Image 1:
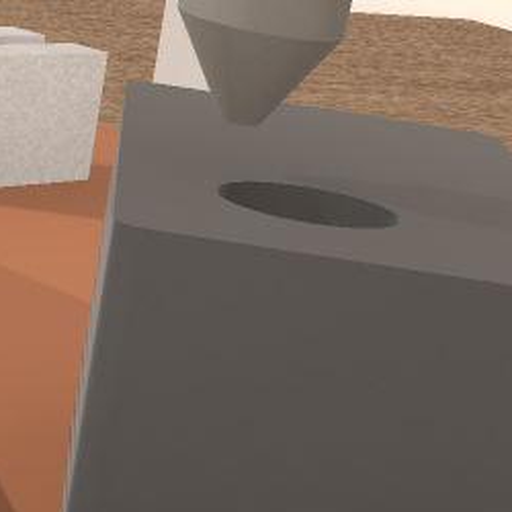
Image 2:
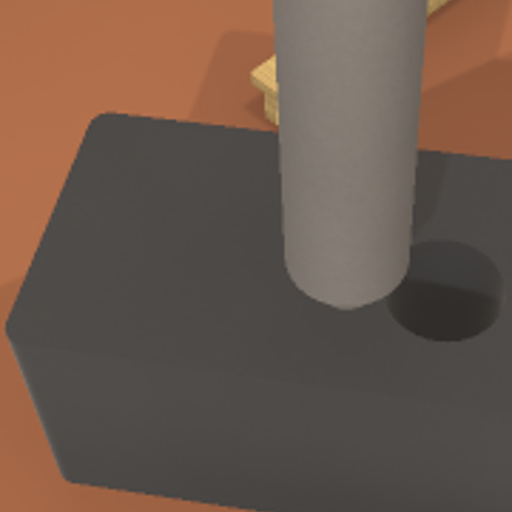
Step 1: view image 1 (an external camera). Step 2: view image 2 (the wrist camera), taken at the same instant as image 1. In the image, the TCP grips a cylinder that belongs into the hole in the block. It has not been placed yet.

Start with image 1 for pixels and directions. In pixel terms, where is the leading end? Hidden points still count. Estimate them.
(239, 121)

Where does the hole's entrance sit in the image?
(308, 204)

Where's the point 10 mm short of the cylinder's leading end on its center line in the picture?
(260, 21)

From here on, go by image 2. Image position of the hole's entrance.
(444, 289)

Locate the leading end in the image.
(346, 299)

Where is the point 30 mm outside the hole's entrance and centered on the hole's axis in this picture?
(457, 153)

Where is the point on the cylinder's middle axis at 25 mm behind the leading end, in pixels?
(348, 180)

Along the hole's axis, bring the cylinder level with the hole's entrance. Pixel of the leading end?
(346, 317)

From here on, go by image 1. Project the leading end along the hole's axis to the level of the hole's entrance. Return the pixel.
(231, 167)

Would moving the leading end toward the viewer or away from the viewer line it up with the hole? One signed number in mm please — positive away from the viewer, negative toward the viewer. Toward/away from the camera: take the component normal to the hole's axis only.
-13

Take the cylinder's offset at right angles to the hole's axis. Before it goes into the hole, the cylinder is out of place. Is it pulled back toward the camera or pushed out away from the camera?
Pushed out

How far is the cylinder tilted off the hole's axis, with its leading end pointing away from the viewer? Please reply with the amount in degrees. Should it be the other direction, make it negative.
0

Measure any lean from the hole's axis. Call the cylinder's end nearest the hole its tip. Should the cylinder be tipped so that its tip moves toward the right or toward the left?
Its tip should move toward the right.

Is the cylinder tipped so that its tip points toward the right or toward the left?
Its tip points toward the left.

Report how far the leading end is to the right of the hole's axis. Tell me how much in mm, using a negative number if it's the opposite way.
-8

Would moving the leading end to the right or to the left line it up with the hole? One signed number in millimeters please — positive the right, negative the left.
+8
